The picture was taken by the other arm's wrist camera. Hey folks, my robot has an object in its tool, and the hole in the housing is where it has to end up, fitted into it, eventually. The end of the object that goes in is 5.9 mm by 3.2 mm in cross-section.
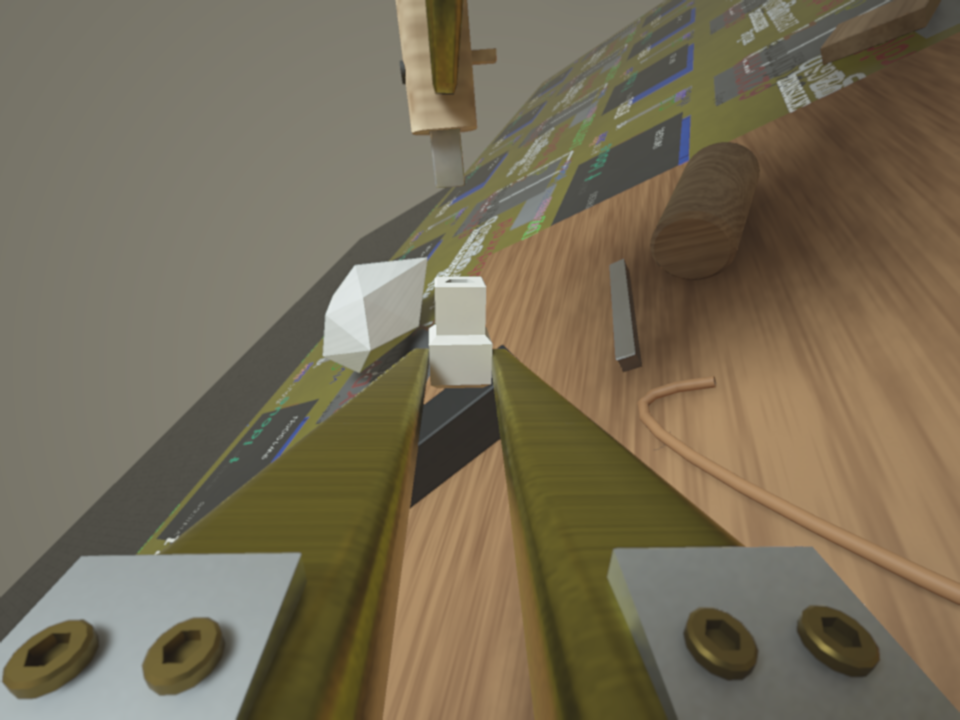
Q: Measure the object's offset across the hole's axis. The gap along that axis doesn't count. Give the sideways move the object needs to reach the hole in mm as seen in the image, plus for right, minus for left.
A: +1.9 mm

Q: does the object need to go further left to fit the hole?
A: no

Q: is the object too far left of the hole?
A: yes

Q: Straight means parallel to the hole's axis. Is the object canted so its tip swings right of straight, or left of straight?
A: Right

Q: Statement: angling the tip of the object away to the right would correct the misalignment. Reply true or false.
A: false

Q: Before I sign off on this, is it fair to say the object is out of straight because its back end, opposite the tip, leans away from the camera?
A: Yes

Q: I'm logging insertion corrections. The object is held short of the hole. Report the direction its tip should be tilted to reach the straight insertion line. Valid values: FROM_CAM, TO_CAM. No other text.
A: FROM_CAM
